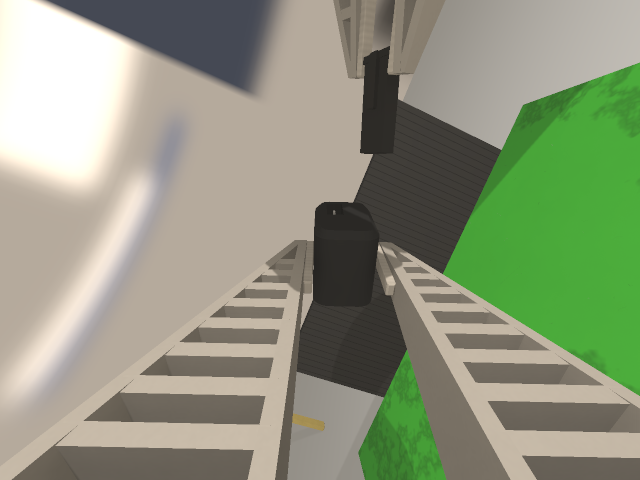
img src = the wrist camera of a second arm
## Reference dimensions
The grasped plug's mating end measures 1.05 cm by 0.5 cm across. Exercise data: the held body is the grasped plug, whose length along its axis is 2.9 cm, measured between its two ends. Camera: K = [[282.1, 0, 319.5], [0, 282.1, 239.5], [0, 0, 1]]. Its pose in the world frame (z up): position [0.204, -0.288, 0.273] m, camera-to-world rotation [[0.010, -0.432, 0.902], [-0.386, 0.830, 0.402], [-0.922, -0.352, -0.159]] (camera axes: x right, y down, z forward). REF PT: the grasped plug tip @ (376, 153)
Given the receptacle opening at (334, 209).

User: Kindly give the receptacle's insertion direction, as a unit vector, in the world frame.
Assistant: [0.00, 0.93, -0.36]

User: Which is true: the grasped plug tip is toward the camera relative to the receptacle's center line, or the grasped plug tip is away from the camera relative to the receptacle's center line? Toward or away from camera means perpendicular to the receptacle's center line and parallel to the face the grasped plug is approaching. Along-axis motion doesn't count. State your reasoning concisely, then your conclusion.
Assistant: Tip at (376, 153), receptacle at (334, 209)
Gap along the axis ≈ 18.8 mm
Pushed straight in, it lands at (370, 207)
Its miss has a component of 3.8 px away from the camera
Scale that way ≈ 0.91 px/mm
Offset = 3.8 / 0.91 = 4.2 mm
So: Away

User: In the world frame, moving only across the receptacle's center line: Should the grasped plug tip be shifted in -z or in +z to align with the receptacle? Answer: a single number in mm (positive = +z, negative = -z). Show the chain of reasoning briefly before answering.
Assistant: Move right ≈ -12.5 mm, along [-0.12, -0.36, -0.92]
Move away from the camera ≈ -4.2 mm, along [0.99, -0.04, -0.11]
z: -12.5 × -0.92 + -4.2 × -0.11 = 12.0 mm
So: 12.0

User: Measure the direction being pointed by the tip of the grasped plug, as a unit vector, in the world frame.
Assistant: [-0.18, 0.91, -0.36]

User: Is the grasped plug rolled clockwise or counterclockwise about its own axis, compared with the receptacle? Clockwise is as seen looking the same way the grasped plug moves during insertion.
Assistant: Counterclockwise

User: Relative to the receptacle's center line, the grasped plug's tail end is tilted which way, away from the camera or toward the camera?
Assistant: Away

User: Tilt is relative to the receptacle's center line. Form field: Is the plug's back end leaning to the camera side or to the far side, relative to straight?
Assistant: The back end leans 10° to the far side.

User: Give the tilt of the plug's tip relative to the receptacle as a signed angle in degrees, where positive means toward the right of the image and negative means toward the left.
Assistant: +2°

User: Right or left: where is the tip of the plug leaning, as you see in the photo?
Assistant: right

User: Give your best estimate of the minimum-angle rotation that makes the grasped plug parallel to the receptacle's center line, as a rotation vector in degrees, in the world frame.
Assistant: [0, -4, -9]

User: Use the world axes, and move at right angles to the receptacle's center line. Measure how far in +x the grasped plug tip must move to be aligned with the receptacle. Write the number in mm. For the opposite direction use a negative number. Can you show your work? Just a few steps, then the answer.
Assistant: Move right ≈ -12.5 mm, along [-0.12, -0.36, -0.92]
Move away from the camera ≈ -4.2 mm, along [0.99, -0.04, -0.11]
x: -12.5 × -0.12 + -4.2 × 0.99 = -2.7 mm
So: -2.7

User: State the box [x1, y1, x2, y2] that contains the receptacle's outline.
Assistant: [326, 203, 343, 214]

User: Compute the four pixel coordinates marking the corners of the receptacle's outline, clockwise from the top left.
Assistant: (326, 203), (341, 204), (343, 214), (327, 214)

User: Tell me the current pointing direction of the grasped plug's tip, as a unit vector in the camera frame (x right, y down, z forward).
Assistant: [-0.02, 0.96, 0.27]

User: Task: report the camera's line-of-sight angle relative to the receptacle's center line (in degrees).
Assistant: 71°
